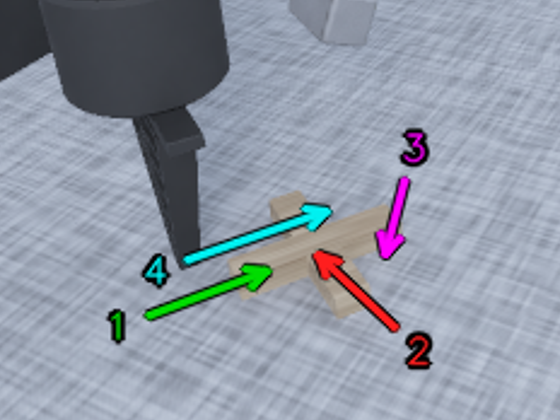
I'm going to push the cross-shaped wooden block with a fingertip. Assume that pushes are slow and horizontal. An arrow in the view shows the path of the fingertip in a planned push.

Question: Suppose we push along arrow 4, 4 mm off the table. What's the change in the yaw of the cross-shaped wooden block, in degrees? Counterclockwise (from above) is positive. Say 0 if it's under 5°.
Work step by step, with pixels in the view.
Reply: The push goes from (187, 260) to (326, 211).
In the view, it goes mostly right.
The center of mass is at (317, 249).
The push's line passes above the center of mass.
Pushing right, above the center of mass, turns it clockwise.
Answer: -36
